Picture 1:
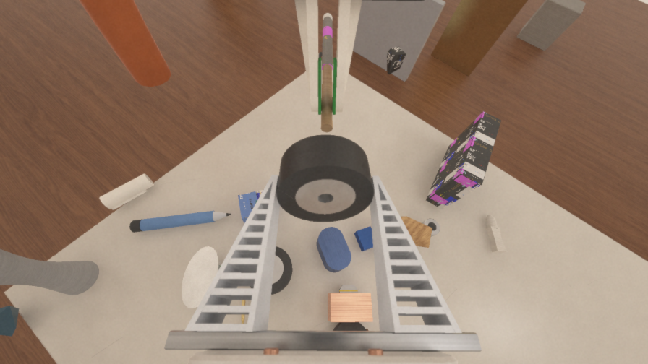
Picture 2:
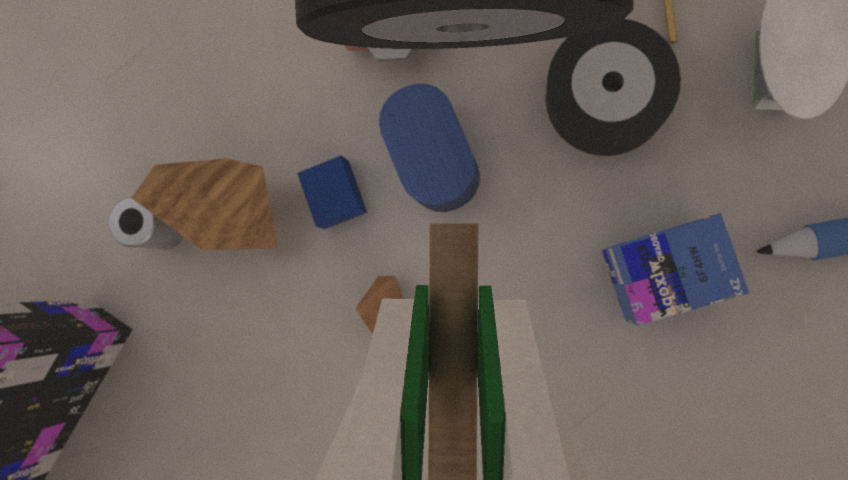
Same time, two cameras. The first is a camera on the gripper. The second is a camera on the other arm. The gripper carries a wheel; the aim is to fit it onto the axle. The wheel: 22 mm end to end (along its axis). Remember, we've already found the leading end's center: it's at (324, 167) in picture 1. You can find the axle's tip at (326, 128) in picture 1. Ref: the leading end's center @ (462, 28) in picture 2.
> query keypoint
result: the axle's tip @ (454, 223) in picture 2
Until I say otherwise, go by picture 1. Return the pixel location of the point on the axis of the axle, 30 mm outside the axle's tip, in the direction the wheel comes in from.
(326, 166)
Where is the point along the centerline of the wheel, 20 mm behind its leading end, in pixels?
(325, 195)
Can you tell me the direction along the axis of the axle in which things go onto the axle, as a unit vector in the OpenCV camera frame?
[0.01, -0.85, 0.52]
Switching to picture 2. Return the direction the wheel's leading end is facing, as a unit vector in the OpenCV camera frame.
[0.04, 0.99, 0.15]
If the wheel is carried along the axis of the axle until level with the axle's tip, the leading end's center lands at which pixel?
(461, 223)
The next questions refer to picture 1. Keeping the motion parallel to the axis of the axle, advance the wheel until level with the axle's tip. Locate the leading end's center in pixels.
(324, 129)
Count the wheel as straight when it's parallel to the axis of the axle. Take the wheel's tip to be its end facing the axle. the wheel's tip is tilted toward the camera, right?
no
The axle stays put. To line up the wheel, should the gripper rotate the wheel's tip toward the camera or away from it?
Rotate the tip 8° toward the camera.
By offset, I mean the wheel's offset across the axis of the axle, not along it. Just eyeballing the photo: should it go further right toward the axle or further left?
It should go further right.
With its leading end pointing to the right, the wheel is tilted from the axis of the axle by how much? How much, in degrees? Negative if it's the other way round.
-2
